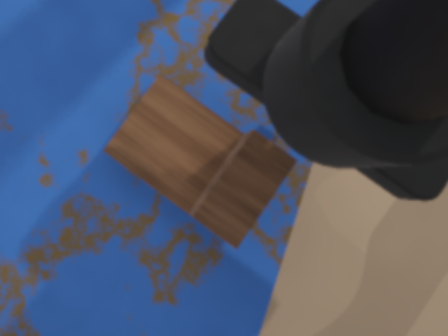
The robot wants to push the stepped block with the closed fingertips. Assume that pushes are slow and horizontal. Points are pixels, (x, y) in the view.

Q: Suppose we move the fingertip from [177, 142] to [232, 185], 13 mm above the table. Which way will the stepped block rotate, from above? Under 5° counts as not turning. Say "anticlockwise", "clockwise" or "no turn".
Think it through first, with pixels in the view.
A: In the view, it goes mostly right.
The center of mass is at [215, 171].
The push's line passes through the center of mass.
Pushing right, through the center of mass, slides it with almost no turn.
Answer: no turn
